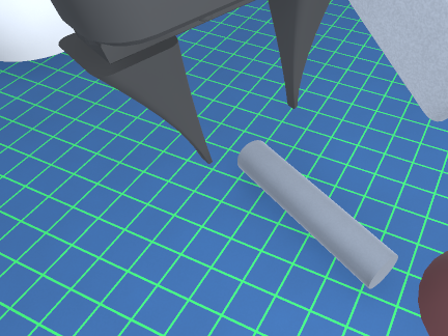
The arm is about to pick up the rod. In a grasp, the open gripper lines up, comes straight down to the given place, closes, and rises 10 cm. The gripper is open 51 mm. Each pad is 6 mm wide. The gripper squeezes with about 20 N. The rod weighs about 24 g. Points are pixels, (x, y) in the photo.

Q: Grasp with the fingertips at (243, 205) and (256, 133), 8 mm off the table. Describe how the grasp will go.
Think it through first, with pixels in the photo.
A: Way in: clear.
The fingers overlap it by 11 mm from their tips.
They meet a corner or a slope.
That's too steep for friction to hold.
Answer: It slips out as the fingers close.
